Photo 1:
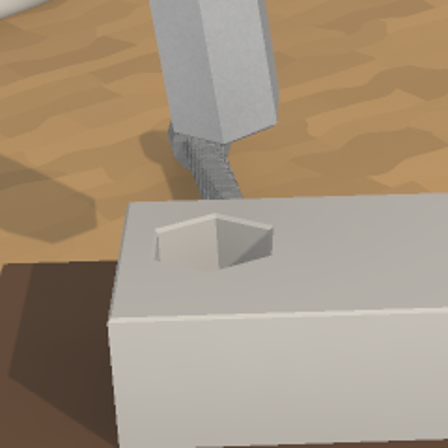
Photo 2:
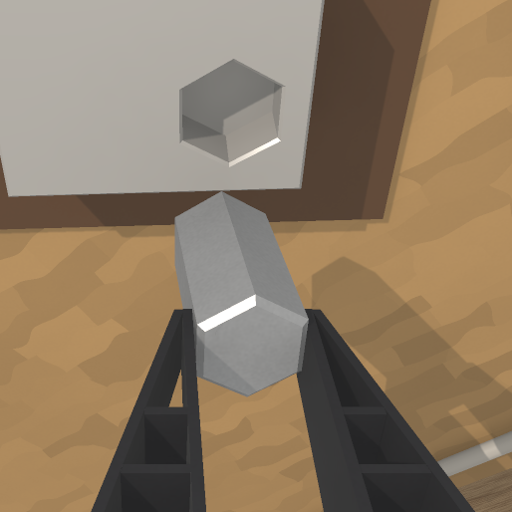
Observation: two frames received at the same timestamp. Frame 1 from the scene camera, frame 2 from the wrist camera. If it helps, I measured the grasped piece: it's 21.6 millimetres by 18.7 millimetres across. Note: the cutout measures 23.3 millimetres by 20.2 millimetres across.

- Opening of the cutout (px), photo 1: [212, 242]
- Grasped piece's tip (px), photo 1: [227, 116]
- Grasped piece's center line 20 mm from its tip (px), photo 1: [211, 21]
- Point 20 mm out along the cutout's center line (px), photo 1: [204, 138]
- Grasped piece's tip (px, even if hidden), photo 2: [218, 236]
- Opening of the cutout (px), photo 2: [231, 115]
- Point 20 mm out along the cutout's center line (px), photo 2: [238, 171]
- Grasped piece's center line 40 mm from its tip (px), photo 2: [250, 348]
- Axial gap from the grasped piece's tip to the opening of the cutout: 16.3 mm
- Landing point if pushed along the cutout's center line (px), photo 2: [214, 190]
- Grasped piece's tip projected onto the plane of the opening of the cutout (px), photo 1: [233, 198]
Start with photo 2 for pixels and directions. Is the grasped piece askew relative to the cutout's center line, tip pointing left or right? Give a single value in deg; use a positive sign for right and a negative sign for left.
-6
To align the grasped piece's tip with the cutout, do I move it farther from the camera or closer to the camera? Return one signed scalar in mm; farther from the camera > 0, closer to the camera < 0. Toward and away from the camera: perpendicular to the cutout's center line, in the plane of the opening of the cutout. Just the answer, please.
-17.9
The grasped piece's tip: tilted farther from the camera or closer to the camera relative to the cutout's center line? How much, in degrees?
Farther, 9 deg
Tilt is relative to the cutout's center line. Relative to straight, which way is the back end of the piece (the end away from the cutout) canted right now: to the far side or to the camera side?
Camera side
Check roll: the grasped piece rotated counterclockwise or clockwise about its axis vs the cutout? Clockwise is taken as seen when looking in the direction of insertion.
Clockwise
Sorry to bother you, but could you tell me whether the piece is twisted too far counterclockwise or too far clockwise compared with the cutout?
Clockwise
